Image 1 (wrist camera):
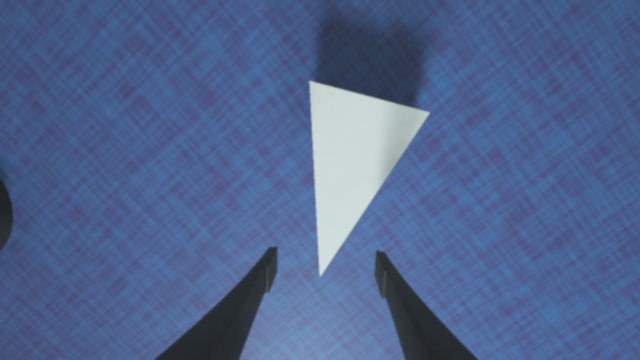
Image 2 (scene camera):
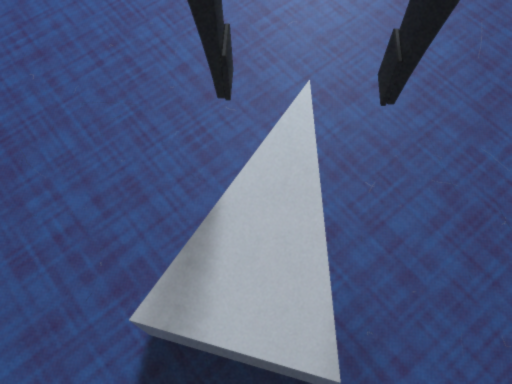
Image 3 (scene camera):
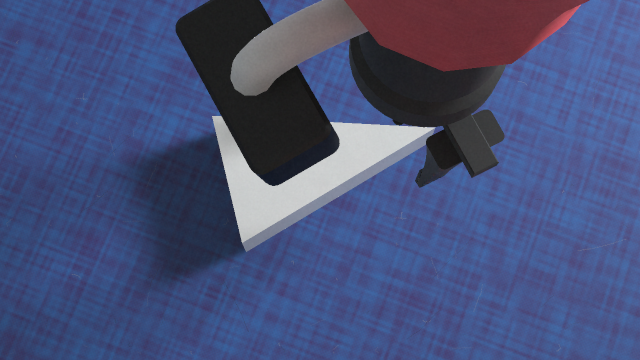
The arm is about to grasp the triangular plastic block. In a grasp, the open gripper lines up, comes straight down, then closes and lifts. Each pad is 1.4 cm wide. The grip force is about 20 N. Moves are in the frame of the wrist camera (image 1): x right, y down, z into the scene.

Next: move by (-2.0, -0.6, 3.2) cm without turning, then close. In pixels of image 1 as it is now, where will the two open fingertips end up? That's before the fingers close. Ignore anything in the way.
(254, 234) and (334, 237)

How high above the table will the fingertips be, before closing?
1.4 cm

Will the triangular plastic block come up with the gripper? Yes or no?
No

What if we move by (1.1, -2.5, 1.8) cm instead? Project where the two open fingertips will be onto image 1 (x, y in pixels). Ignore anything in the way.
(301, 208) and (387, 211)

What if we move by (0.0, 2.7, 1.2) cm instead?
(281, 300) and (370, 304)

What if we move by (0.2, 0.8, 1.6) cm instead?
(285, 263) and (372, 267)

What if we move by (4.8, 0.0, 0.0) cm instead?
(368, 258) and (466, 262)

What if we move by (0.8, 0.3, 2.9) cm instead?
(297, 251) and (379, 254)

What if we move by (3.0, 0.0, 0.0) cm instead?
(335, 258) and (433, 262)

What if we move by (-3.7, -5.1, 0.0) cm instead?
(208, 161) and (304, 164)
